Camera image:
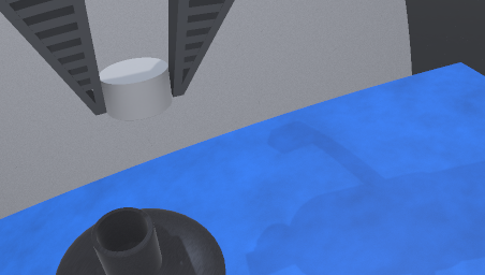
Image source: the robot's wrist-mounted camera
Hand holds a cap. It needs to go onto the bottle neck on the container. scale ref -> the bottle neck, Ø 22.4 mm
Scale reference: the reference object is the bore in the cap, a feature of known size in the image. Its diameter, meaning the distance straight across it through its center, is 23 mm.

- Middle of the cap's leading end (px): (139, 104)
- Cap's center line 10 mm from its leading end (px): (134, 81)
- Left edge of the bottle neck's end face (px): (92, 237)
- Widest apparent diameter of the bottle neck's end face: 62 px
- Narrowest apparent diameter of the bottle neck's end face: 46 px
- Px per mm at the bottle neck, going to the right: 2.9
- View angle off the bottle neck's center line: 42°
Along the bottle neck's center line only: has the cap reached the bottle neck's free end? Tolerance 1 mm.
No
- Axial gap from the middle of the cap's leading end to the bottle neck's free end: 22 mm
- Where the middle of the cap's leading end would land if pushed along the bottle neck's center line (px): (148, 149)
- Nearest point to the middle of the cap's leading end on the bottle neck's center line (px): (106, 182)
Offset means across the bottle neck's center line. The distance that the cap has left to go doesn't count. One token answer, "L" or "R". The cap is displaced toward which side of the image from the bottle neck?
R
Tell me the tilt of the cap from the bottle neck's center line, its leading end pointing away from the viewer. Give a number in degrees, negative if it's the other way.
-4
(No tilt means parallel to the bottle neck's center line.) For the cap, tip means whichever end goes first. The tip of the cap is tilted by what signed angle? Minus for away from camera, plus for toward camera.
+4°
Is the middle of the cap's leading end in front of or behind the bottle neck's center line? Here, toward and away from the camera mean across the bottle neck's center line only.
Behind
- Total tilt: 4°
